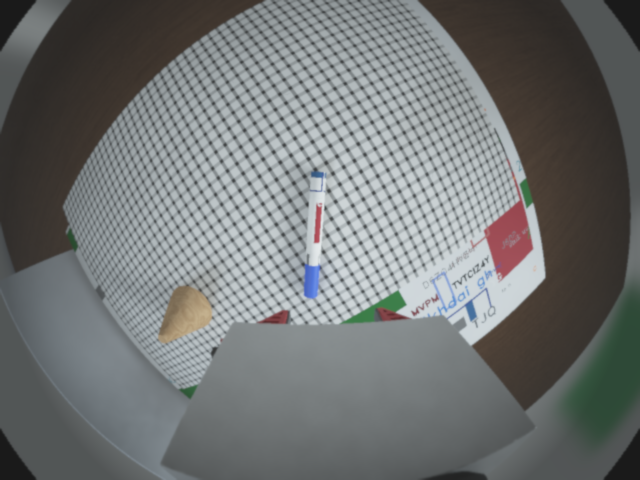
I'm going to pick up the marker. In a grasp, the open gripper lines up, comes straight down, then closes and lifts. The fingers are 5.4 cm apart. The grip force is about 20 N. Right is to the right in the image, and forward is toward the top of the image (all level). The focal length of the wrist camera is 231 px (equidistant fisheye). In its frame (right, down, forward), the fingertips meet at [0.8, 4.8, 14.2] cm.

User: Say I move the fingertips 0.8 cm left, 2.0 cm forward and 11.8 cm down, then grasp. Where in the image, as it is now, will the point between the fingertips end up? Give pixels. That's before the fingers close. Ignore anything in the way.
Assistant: [318, 241]

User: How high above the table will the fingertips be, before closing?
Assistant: 0.7 cm

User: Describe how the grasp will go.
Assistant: It's held firmly, and lifts cleanly.

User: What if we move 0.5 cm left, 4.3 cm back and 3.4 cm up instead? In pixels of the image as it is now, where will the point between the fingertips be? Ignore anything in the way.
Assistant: [326, 398]

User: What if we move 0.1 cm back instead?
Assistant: [332, 316]

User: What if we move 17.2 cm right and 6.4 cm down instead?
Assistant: [483, 269]

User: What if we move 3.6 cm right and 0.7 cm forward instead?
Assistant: [388, 303]
